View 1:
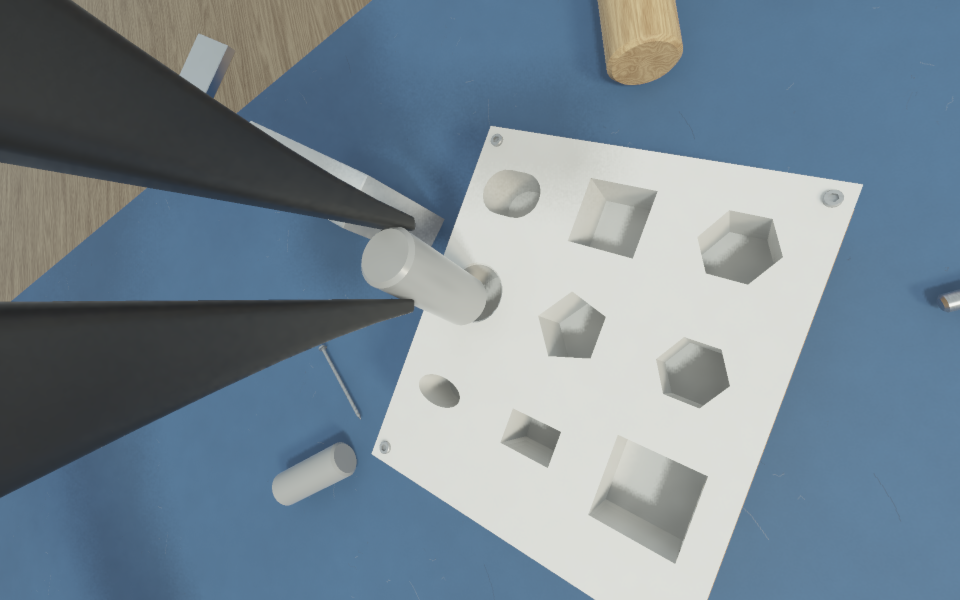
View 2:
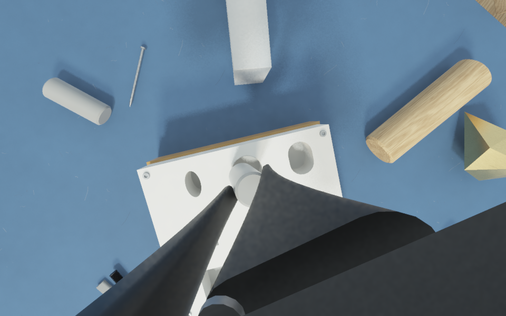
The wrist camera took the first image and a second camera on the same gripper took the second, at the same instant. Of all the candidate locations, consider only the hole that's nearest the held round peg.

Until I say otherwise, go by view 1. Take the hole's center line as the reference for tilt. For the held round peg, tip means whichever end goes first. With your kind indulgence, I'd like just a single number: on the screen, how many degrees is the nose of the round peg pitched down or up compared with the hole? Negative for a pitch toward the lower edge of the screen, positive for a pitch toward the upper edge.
-7°
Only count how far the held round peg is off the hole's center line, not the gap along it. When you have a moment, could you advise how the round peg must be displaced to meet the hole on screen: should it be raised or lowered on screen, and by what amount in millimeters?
Raised, 4.3 mm
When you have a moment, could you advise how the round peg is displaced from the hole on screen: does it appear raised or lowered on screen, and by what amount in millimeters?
Lowered, 4.3 mm
